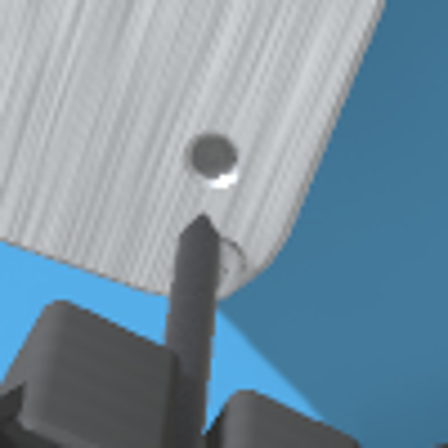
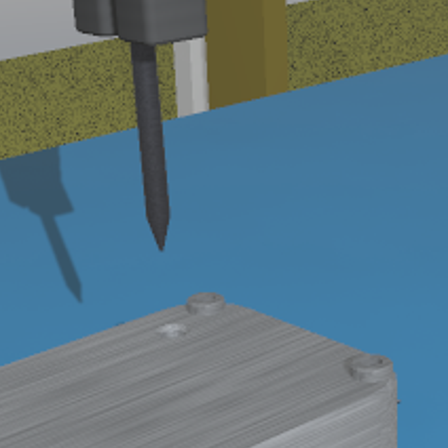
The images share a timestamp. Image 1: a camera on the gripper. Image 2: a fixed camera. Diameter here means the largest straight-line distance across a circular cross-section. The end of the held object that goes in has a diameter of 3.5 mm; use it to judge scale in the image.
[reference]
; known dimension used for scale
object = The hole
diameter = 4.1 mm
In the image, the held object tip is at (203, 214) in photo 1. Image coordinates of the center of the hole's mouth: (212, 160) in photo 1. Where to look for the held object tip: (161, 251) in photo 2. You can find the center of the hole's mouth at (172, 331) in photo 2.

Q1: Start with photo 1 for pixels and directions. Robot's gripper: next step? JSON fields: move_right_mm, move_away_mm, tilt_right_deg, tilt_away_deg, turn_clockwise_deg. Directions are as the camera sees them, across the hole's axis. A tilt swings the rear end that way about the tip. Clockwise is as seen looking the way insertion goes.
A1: {"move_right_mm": -0.2, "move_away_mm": 0.9, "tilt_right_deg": -2, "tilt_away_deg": 0, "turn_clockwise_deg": 0}
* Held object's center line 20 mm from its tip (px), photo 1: (188, 336)
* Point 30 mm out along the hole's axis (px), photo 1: (176, 322)
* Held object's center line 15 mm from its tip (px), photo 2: (152, 151)
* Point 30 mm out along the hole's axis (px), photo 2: (159, 138)
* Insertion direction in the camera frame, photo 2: [0.06, 0.91, 0.40]
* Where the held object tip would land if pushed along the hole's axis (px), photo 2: (167, 332)
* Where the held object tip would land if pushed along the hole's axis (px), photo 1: (217, 151)
